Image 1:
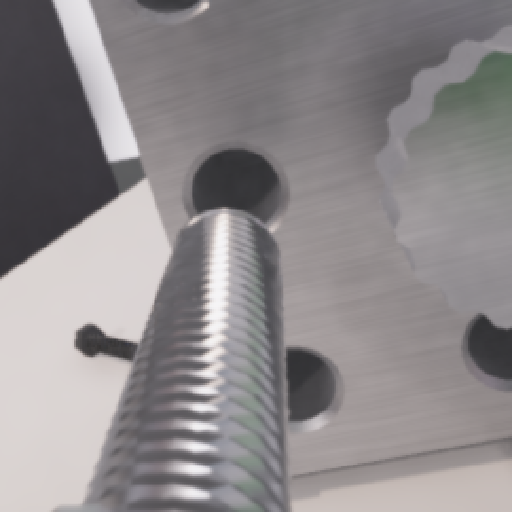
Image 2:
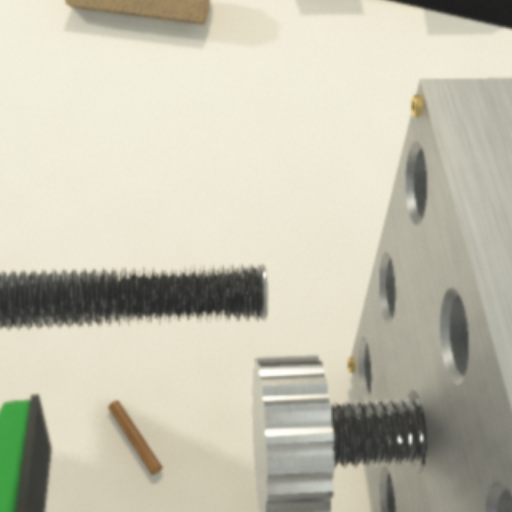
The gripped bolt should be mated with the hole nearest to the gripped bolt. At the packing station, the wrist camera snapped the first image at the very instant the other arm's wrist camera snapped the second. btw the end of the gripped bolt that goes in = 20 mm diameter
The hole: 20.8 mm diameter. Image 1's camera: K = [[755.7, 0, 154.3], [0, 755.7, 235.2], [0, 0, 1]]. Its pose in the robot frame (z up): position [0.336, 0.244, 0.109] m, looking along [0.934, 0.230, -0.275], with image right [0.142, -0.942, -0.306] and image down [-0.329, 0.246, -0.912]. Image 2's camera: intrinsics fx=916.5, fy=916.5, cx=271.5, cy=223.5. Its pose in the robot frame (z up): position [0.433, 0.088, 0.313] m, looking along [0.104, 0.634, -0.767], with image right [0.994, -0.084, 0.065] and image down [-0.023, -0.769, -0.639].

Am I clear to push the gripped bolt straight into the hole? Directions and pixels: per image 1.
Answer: Yes. It's lined up and straight, so guide it straight in.
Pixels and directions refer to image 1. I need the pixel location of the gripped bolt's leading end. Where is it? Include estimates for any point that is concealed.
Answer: x=225, y=259
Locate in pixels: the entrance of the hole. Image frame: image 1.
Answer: x=235, y=194
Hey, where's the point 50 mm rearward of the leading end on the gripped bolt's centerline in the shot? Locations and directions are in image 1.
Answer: x=202, y=412
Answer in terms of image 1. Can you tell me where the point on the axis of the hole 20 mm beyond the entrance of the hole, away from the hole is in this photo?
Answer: x=231, y=221
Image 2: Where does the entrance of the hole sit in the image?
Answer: x=387, y=288
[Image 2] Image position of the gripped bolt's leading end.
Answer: x=265, y=292
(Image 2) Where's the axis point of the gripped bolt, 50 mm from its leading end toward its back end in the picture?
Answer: x=113, y=296
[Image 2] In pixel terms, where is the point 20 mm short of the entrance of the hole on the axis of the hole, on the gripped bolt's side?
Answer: x=328, y=290
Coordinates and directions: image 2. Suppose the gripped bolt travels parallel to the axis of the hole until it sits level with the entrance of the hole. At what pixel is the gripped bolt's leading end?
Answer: x=386, y=288
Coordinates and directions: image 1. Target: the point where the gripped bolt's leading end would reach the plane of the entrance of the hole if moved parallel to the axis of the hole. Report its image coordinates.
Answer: x=235, y=194
